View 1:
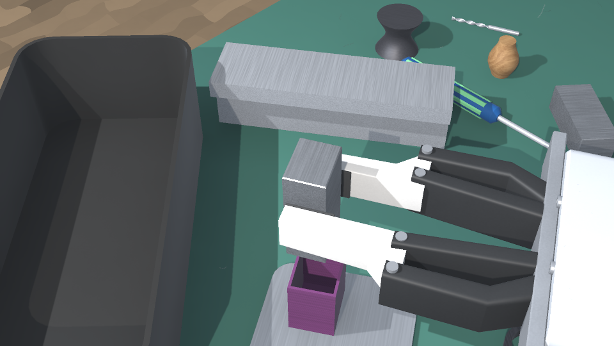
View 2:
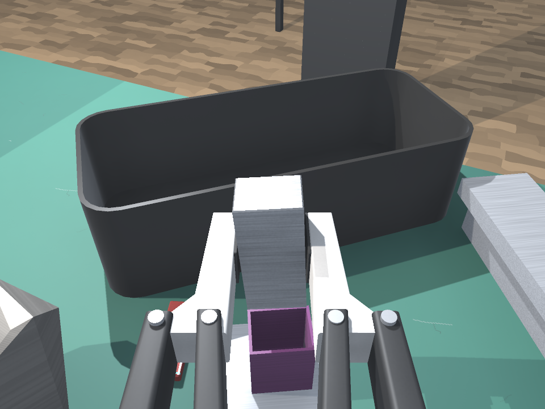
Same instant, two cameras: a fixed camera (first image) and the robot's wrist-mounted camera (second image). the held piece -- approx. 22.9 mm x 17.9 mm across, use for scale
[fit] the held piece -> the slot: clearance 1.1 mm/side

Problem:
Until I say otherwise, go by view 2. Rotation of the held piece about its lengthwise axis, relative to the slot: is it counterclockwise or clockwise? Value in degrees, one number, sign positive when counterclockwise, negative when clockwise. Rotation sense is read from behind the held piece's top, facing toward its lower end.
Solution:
-5
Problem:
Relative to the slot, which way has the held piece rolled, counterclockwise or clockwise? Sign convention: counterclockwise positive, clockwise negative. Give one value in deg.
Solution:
-5
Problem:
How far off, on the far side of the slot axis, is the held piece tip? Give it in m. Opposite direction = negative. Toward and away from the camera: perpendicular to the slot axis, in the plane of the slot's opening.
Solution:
0.0016
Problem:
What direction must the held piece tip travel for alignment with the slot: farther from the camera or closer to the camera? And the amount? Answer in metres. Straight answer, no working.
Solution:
0.0016 m closer
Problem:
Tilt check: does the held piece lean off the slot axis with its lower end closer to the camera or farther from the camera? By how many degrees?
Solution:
0 degrees
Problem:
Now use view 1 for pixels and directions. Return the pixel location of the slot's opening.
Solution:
(317, 268)
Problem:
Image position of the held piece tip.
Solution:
(313, 238)
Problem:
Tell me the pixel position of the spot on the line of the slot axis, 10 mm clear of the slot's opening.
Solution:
(318, 255)
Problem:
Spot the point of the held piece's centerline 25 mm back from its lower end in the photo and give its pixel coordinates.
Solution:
(313, 203)
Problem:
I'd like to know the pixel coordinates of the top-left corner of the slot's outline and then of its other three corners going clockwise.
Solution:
(303, 244), (343, 251), (333, 294), (290, 286)
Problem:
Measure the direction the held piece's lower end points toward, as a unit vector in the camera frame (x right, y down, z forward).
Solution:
[0.01, 0.66, 0.75]
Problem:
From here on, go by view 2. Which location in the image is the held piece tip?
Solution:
(276, 290)
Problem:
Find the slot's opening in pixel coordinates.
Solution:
(280, 328)
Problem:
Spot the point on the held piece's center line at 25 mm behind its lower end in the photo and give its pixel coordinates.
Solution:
(272, 247)
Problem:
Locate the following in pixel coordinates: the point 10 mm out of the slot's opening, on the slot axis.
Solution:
(280, 314)
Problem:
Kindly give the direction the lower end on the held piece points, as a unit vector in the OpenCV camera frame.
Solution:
[0.06, 0.76, 0.65]
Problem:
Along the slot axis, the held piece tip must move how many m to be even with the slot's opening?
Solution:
0.0235 m
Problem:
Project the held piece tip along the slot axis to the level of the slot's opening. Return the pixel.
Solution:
(276, 325)
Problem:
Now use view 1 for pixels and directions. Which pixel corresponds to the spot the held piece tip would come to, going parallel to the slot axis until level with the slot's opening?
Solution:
(313, 270)
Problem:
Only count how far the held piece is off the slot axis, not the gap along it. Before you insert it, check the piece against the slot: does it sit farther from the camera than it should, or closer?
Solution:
Closer
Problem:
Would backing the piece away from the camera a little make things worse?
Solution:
No
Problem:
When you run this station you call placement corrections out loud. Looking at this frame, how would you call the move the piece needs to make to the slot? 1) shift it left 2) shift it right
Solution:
2
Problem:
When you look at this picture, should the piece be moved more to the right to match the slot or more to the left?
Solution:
right
